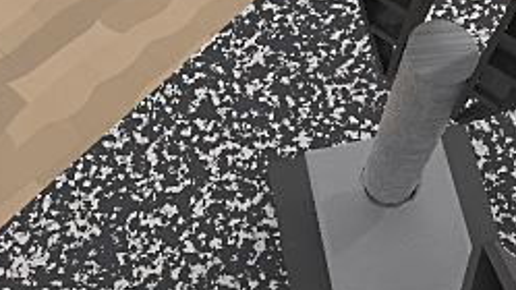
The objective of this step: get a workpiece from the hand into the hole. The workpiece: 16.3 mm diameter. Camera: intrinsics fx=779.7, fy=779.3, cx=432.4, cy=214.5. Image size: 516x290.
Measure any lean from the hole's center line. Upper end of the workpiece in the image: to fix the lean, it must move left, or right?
left
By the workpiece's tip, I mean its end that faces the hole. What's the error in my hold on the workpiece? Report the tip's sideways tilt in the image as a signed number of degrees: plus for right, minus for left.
-10.8°
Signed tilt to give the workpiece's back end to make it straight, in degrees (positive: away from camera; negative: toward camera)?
+5.3°
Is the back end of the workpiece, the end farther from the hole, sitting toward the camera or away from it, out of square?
Toward the camera
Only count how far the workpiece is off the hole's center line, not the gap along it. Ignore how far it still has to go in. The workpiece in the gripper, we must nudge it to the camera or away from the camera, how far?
Away from the camera, 3 mm.
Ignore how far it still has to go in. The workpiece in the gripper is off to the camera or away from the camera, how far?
To the camera, 3 mm.
